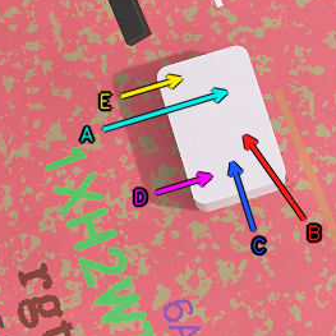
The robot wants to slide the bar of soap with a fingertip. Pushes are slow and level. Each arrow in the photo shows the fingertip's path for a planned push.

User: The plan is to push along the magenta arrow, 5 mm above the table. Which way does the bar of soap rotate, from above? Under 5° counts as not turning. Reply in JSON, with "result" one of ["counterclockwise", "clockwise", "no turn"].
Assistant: {"result": "counterclockwise"}
